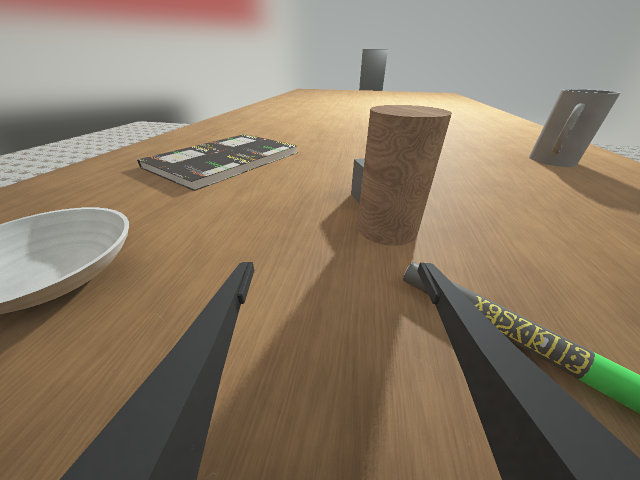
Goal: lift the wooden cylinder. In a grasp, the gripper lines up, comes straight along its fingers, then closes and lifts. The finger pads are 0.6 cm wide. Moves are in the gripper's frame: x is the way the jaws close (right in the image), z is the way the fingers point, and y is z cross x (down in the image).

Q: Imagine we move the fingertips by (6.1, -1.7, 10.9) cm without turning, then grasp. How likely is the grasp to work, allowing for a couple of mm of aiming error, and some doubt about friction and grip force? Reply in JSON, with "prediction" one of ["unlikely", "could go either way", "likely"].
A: {"prediction": "likely"}

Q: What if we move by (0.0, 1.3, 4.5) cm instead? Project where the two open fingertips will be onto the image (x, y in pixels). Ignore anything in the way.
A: (270, 236) and (392, 237)

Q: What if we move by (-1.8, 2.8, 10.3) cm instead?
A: (261, 214) and (354, 215)
